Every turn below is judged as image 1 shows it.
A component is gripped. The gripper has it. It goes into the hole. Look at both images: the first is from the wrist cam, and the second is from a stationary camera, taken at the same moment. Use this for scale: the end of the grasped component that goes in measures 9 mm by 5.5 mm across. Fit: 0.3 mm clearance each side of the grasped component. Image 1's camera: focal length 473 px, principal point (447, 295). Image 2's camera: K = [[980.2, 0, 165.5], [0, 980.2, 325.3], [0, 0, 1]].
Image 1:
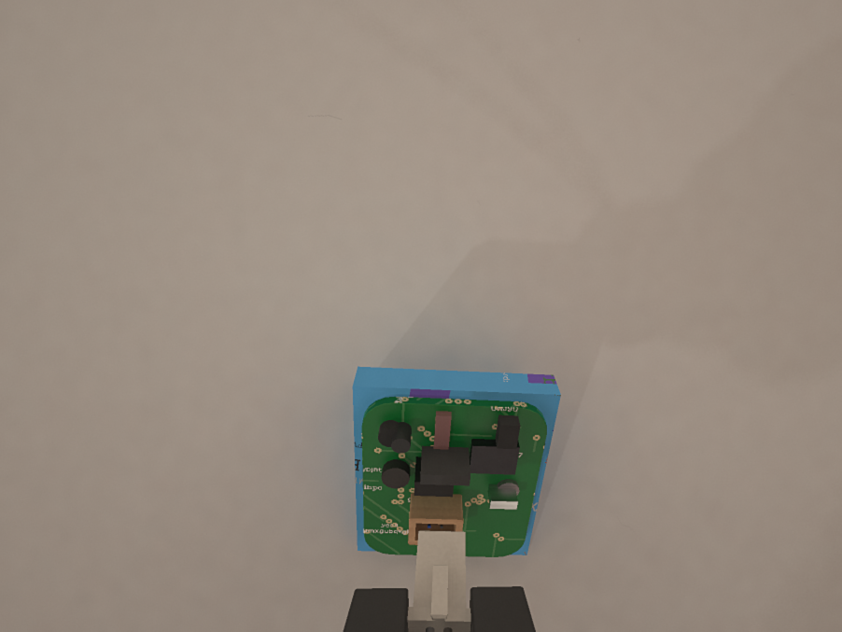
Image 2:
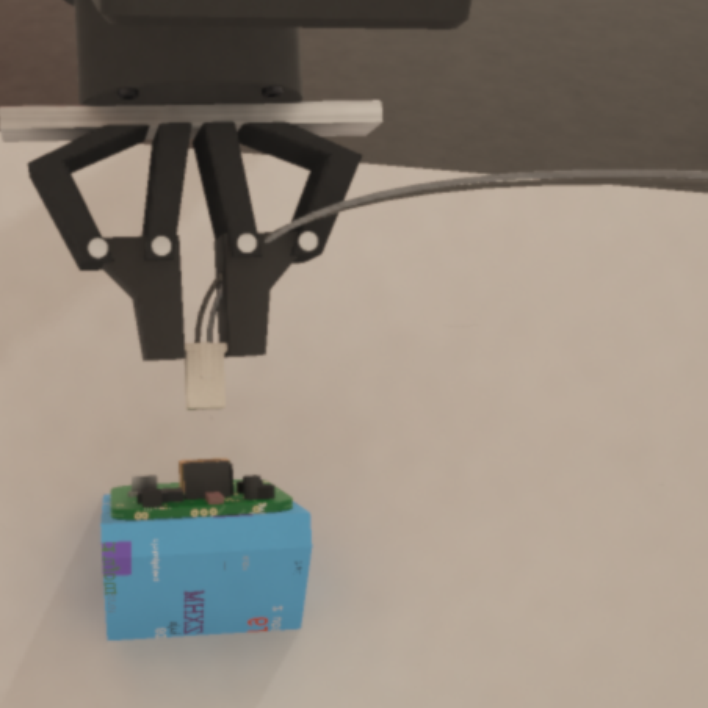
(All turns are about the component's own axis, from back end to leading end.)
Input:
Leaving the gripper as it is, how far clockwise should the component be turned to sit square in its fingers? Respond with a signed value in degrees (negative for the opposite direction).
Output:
0
